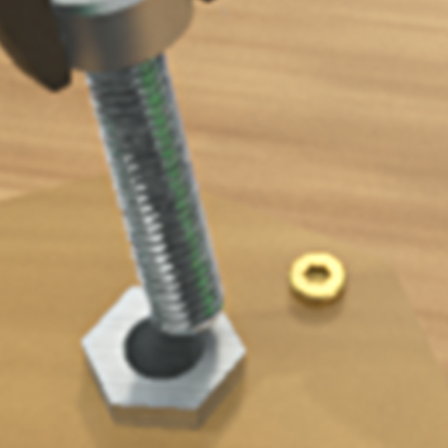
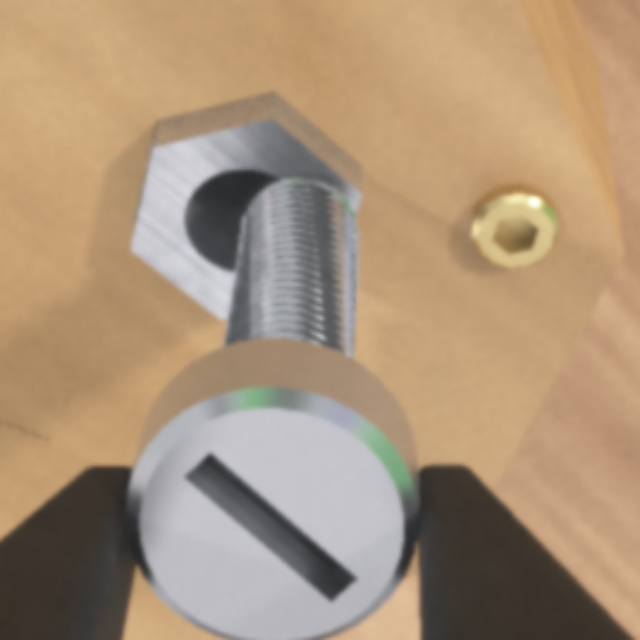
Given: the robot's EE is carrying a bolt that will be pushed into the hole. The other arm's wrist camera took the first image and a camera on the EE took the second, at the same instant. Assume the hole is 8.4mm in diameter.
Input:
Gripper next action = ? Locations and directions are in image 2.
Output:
Swing the bolt's rear end 12° away from the camera, pivoting on its tip. Move the bolt 4 mm left and 1 mm away from the camera. Then slide it straight in.

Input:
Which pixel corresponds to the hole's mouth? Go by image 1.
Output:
(163, 346)

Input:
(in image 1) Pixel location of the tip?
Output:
(187, 308)

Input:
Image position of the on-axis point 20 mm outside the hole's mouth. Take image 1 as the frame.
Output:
(148, 216)

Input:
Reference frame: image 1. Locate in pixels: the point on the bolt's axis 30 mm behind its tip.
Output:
(127, 73)

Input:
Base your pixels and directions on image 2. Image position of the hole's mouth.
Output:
(245, 222)

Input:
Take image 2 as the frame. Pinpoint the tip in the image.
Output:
(300, 230)

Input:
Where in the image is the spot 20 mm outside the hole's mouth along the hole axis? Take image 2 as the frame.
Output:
(230, 397)

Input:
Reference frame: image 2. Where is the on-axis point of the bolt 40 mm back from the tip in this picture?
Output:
(274, 502)

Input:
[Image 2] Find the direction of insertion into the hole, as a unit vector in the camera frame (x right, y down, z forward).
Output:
[0.00, -0.65, 0.76]

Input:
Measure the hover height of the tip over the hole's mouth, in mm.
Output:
2 mm

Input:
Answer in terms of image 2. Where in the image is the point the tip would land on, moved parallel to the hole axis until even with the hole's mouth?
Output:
(301, 213)

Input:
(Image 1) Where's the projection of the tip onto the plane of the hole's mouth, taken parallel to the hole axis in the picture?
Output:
(189, 321)
